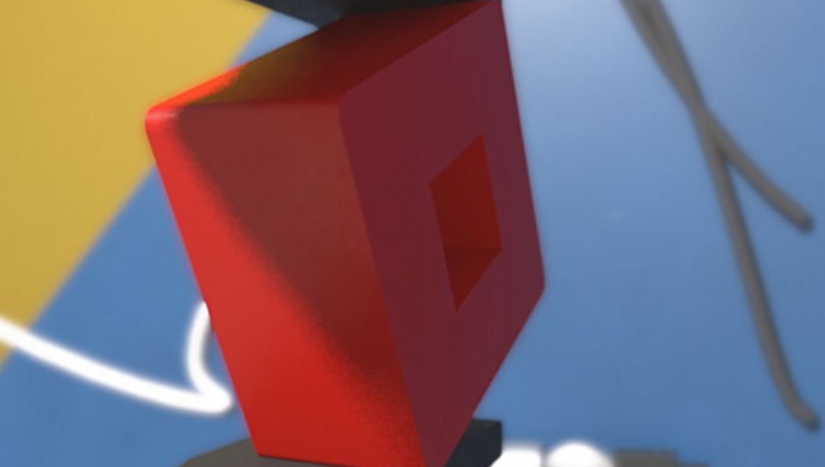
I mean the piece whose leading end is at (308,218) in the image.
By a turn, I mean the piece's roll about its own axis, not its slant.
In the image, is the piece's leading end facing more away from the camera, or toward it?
Away

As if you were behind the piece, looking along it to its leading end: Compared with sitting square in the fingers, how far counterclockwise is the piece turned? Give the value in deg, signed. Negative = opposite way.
25
